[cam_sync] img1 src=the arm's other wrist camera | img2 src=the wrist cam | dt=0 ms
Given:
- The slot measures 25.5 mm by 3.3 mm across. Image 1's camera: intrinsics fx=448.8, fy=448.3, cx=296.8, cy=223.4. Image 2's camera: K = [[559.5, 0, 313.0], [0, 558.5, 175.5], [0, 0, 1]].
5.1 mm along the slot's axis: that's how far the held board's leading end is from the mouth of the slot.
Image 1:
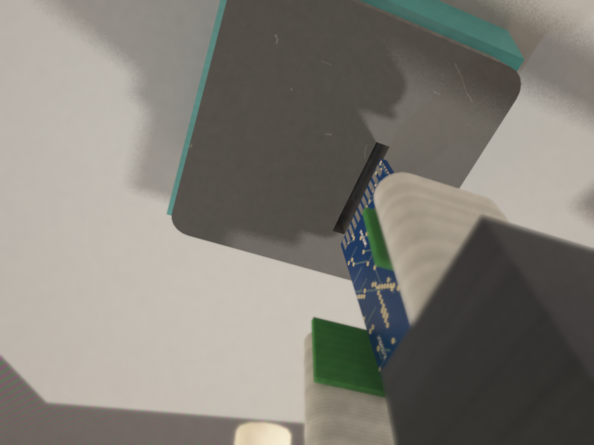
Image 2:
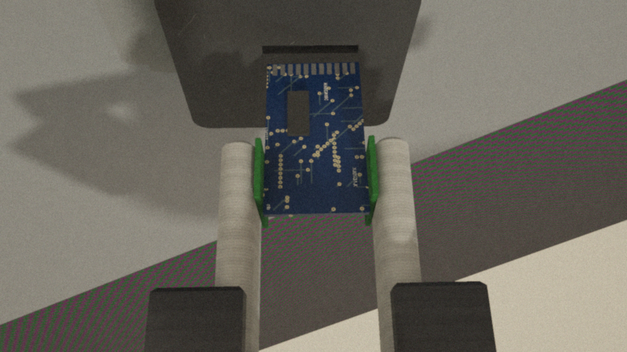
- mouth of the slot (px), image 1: (359, 191)
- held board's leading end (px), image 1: (362, 204)
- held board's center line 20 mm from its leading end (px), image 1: (385, 257)
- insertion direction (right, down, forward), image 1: [-0.02, -0.55, 0.84]
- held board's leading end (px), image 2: (313, 64)
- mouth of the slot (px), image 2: (310, 49)
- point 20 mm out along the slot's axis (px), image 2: (312, 113)
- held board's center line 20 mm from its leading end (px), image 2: (314, 127)
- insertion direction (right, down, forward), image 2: [-0.03, -0.90, 0.43]
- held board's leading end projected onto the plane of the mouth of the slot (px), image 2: (312, 48)
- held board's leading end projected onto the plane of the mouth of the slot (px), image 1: (359, 193)
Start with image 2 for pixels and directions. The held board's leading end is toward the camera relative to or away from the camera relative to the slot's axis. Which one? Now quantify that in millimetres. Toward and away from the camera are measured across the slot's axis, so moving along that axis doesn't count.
0.2 mm toward
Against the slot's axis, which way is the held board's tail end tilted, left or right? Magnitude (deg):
1 degree left
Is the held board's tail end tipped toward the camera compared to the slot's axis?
yes
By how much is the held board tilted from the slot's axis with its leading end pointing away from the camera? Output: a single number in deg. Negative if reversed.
4
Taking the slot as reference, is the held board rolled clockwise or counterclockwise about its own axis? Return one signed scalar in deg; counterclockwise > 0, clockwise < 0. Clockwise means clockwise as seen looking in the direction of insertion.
2
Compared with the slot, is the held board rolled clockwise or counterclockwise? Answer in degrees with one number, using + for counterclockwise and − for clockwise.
2
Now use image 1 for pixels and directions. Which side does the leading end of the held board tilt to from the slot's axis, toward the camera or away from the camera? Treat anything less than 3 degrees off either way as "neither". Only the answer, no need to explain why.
neither
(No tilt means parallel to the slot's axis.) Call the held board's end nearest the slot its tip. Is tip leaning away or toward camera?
toward
